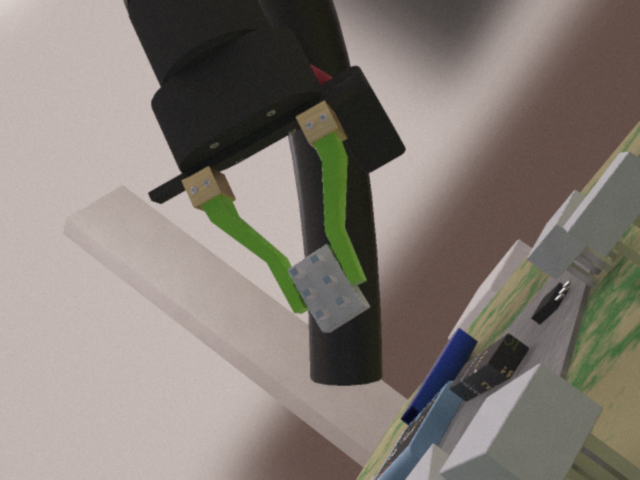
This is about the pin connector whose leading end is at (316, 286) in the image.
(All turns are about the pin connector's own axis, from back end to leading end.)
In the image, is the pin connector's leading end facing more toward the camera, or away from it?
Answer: Toward
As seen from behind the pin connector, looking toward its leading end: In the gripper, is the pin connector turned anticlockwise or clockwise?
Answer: Clockwise
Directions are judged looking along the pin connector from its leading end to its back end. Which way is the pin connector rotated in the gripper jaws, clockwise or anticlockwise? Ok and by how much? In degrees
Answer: 5° anticlockwise
